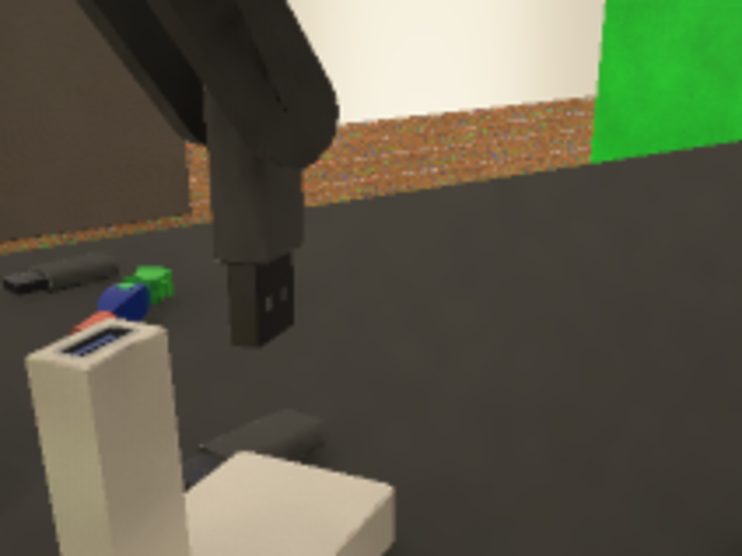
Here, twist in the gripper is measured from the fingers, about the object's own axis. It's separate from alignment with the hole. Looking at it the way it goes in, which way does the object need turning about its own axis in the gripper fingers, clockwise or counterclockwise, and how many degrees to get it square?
28° clockwise

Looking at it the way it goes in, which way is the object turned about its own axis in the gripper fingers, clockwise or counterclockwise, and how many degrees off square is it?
28° counterclockwise

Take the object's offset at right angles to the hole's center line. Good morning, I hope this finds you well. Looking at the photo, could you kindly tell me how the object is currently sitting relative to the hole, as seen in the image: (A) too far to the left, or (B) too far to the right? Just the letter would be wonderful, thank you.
B

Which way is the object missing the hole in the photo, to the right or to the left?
It's missing it to the right.

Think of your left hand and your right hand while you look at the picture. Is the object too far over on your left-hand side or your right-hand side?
It's too far over on the right-hand side.

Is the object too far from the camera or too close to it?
Too close to the camera, by 17 mm.

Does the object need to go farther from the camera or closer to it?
Farther from the camera, by 17 mm.

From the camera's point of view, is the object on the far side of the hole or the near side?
The near side
